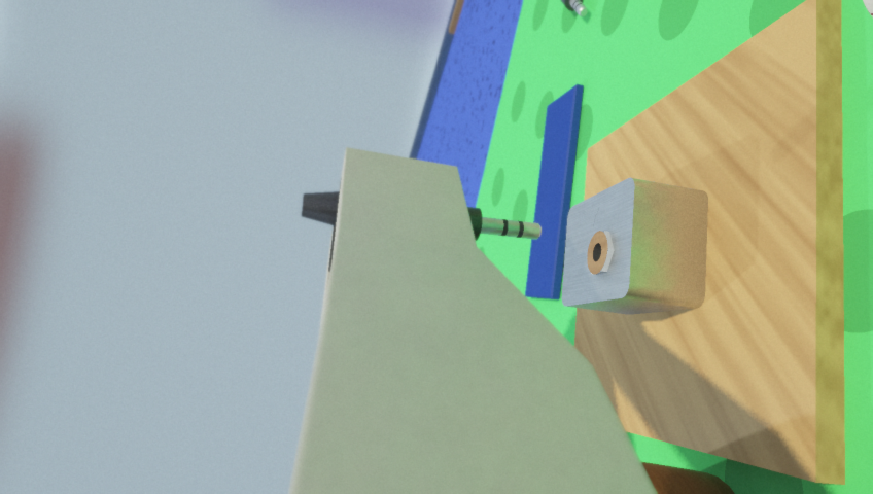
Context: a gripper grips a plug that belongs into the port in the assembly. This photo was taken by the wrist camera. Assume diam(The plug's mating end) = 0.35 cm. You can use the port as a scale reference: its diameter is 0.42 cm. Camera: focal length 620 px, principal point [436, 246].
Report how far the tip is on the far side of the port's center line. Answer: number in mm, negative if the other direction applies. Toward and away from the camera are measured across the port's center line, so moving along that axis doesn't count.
-1.8
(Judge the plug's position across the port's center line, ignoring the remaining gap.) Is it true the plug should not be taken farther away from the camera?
No
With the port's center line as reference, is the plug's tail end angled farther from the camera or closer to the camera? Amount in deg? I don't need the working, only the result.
Closer, 3°
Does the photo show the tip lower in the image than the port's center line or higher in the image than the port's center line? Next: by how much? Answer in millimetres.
Higher, 2.5 mm
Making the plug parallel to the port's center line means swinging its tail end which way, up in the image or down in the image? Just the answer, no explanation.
Up
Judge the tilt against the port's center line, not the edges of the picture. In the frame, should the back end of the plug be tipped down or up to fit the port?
up
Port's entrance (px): [597, 252]
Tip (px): [539, 231]
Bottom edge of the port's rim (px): [595, 261]
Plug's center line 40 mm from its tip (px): [352, 210]
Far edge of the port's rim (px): [593, 251]
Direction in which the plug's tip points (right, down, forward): [0.97, 0.10, 0.24]
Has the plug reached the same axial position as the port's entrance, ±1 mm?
No
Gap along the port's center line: 14.8 mm
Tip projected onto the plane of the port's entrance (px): [602, 241]
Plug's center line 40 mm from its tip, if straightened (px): [352, 202]
